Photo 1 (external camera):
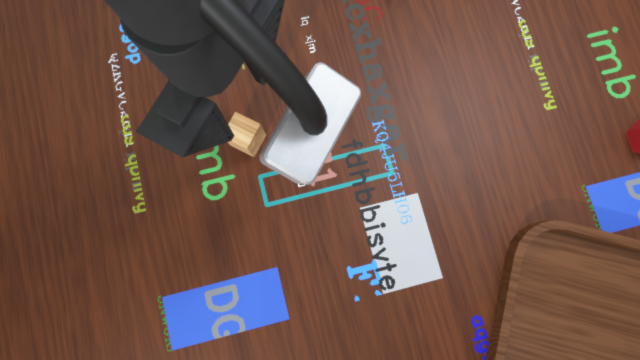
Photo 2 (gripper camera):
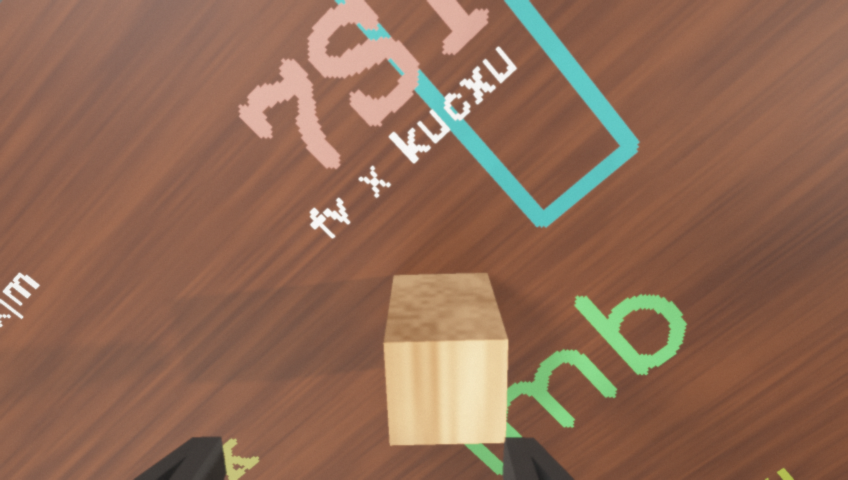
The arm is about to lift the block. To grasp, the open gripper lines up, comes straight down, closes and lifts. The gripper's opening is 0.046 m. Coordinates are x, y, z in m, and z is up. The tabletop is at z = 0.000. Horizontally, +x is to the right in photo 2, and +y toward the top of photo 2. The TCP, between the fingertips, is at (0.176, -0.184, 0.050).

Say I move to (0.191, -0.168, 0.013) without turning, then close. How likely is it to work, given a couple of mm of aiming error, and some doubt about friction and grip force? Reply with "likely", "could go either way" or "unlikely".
could go either way
